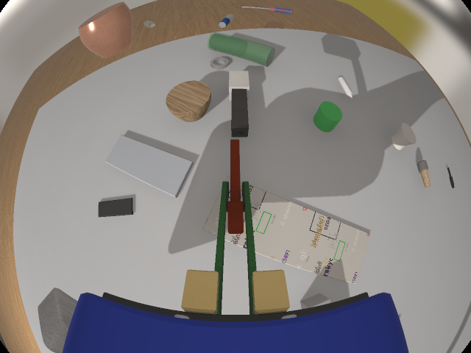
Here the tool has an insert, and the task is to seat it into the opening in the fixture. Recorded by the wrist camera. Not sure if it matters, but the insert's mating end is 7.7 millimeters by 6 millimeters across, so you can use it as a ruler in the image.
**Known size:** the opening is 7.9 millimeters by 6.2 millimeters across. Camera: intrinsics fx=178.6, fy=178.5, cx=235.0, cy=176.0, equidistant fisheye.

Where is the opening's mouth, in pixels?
(239, 132)
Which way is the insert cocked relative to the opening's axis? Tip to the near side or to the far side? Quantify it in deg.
Near side, 0.2°
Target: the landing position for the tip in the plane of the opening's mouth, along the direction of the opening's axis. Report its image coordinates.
(234, 131)
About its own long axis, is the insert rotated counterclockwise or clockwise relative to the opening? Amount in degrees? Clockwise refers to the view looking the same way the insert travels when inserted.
Can't tell exactly from this view: somewhere between 44.0° clockwise and 5.0° counterclockwise. A closer look or another angle would help.
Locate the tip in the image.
(234, 140)
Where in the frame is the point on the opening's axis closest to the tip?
(239, 142)
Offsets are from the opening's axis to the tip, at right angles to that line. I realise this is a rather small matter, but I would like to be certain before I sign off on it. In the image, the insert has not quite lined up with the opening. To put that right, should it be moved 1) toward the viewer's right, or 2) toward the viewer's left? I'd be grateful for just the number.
1
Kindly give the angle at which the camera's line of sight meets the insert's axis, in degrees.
59.4°
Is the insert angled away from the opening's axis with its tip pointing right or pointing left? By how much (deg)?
Left, 0.4°
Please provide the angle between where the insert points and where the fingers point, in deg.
37.1°
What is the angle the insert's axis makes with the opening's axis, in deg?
0.4°
